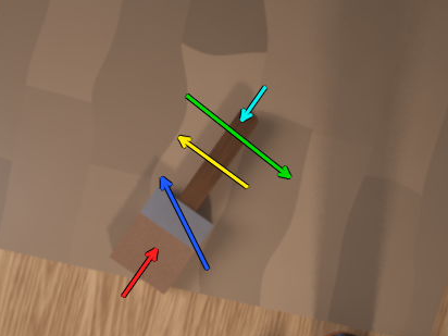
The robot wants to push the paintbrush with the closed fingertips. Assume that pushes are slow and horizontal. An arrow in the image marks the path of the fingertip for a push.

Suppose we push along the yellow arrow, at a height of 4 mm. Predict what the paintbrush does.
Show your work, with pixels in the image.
The push goes from (246, 186) to (180, 137).
In the image, it goes mostly left.
The center of mass is at (181, 213).
The push's line passes above the center of mass.
Pushing left, above the center of mass, turns it counterclockwise.
Answer: It slides, and turns counterclockwise by about 35° (seen from above).
